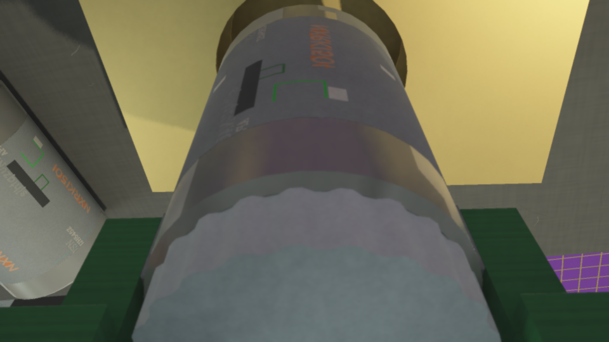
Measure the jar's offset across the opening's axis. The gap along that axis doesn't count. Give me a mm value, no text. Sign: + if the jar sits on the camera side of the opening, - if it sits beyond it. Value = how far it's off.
-4

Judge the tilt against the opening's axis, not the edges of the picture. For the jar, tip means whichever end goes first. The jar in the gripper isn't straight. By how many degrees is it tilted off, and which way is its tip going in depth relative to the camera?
5°, tip away from the camera

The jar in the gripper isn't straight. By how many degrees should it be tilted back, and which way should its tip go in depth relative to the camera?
5°, tip toward the camera

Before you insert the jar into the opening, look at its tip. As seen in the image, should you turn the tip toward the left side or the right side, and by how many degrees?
The right side, 4 degrees

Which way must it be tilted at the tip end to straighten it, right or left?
right

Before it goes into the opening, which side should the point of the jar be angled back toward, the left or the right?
It should be angled back toward the right.
